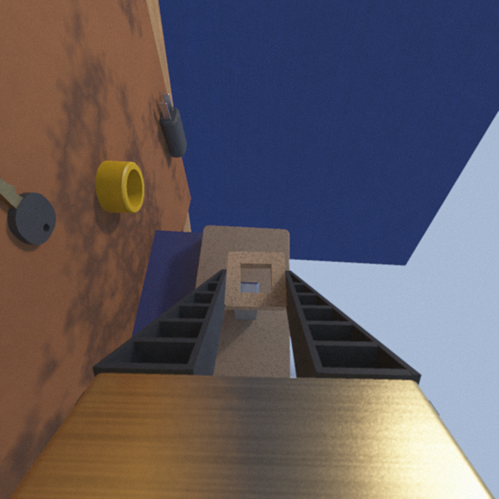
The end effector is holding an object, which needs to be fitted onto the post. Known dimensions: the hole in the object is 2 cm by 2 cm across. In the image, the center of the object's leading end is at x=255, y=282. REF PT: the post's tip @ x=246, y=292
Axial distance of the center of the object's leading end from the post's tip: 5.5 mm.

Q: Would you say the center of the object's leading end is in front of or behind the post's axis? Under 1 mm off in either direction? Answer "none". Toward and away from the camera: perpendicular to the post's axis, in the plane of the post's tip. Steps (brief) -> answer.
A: Leading end at x=255, y=282, post at x=246, y=292
Gap along the axis ≈ 5.5 mm
Pushed straight on, it lands at x=255, y=284
Its miss has a component of 8.3 px away from the viewer
Scale that way ≈ 1.45 px/mm
Offset = 8.3 / 1.45 = 5.7 mm
=> Behind
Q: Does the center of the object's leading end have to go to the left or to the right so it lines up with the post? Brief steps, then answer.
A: Leading end at x=255, y=282, post at x=246, y=292
Gap along the axis ≈ 5.5 mm
Pushed straight on, it lands at x=255, y=284
Its miss has a component of 8.3 px to the right
Scale that way ≈ 1.5 px/mm
Offset = 8.3 / 1.5 = 5.5 mm
=> Left
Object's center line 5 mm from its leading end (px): x=255, y=279
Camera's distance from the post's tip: 18.7 cm
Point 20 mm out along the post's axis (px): x=246, y=283
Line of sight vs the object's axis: 23°
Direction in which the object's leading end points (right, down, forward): [0.01, 0.49, 0.87]
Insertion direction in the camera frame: [-0.01, 0.43, 0.90]
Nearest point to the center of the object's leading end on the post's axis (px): x=246, y=290
